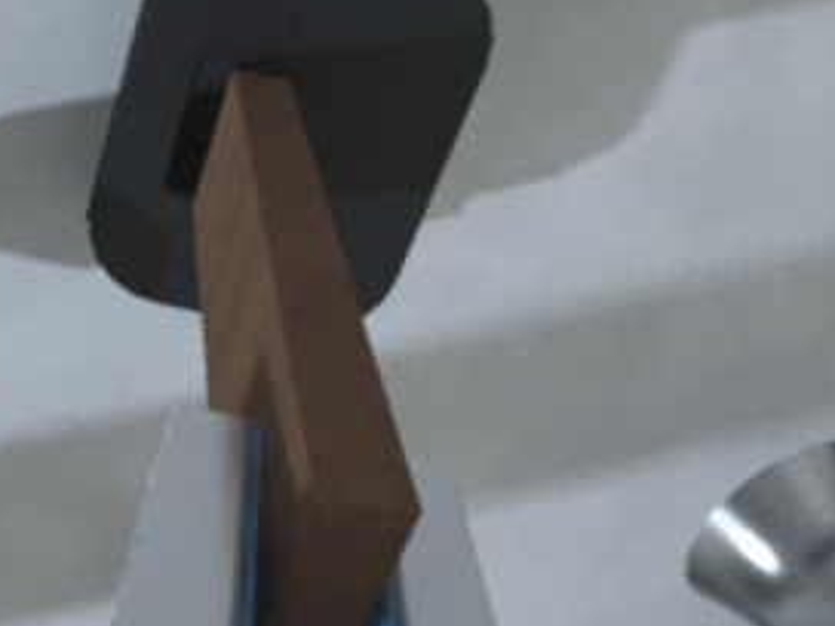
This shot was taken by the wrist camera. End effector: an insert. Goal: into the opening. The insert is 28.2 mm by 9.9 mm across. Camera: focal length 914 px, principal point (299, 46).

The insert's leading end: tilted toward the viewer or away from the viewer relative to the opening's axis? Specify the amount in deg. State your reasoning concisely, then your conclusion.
If it were straight, the insert would be seen about 29° from end-on
It's seen about 31° from end-on
Its rear end leans 31 - 29 = 2° away from the viewer, so its leading end points toward the viewer
So: Toward, 2°
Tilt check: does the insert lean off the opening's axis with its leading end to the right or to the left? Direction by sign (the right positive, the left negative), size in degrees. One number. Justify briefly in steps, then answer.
Leading end at (239, 141)
50 mm back along its center line: (273, 338)
If it were straight, that would be at (239, 332)
The difference has a component of 34.9 px to the right
At about 7.83 px/mm, that's 34.9 / 7.83 = 4.5 mm
Its rear end leans asin(4.5 / 50) = 5° that way, so its leading end points to the left
So: -5
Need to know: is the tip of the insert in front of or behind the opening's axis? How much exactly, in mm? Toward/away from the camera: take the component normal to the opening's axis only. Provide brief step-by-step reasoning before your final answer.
Leading end at (239, 141), opening at (210, 130)
Gap along the axis ≈ 2.1 mm
Pushed straight in, it lands at (239, 136)
Its miss has a component of 4.8 px away from the viewer
Scale that way ≈ 4.94 px/mm
Offset = 4.8 / 4.94 = 1.0 mm
So: Behind, 1.0 mm
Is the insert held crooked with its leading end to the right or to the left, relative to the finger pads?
Left
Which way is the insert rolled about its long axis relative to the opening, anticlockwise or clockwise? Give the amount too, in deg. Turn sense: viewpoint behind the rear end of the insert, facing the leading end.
Anticlockwise, 1°
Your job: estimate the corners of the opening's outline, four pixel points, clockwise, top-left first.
(203, 53), (261, 67), (217, 203), (163, 190)
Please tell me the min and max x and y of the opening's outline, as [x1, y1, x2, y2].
[163, 53, 261, 203]
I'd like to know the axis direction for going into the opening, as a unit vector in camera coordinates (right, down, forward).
[-0.06, -0.39, 0.92]
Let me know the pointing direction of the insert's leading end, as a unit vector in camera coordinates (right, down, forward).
[-0.15, -0.41, 0.90]
